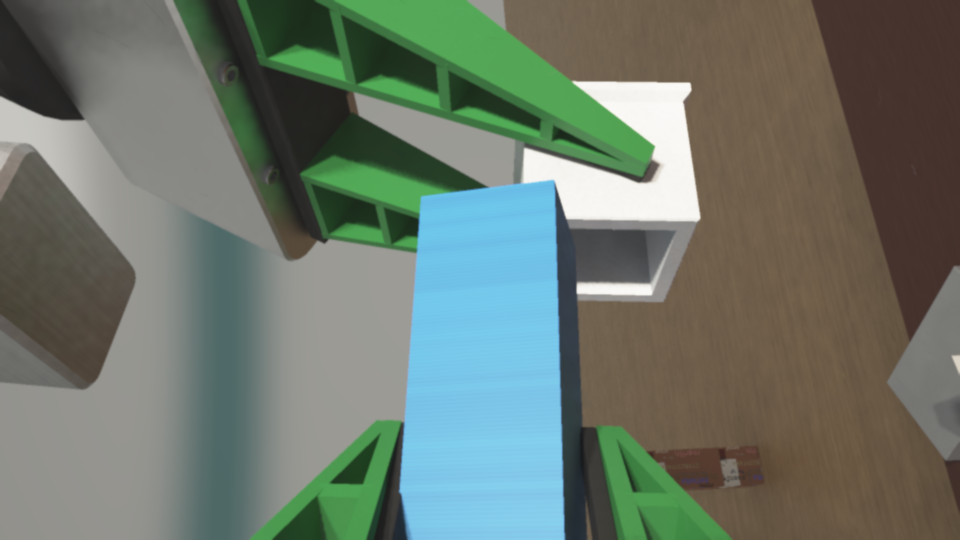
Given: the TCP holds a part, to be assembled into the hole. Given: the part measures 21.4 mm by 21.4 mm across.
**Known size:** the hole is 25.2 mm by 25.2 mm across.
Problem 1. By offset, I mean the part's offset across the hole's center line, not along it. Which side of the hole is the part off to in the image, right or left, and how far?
Left, 17.8 mm

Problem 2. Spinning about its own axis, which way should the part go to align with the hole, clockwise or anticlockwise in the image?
It should go clockwise.

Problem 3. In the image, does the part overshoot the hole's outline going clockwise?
No.

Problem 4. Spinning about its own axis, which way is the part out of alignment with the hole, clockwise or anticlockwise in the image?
It's out anticlockwise.

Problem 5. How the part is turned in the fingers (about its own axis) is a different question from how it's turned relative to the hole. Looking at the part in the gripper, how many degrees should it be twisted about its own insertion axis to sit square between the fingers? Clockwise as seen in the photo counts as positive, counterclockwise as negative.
14°

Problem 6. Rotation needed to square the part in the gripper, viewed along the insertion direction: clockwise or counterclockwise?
Clockwise

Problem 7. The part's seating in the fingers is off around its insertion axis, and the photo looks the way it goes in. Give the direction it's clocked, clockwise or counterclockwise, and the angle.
counterclockwise, 14°

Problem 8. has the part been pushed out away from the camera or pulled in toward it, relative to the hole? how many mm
pulled in toward the camera, 26.9 mm

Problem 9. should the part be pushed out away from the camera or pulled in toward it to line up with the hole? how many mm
pushed out away from the camera, 26.9 mm

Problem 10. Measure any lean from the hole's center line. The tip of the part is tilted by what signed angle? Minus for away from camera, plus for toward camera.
+3°

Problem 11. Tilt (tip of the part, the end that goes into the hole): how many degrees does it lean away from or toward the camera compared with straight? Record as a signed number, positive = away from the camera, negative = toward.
-3°

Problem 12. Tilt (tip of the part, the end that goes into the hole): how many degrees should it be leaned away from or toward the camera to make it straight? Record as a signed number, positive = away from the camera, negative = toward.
3°
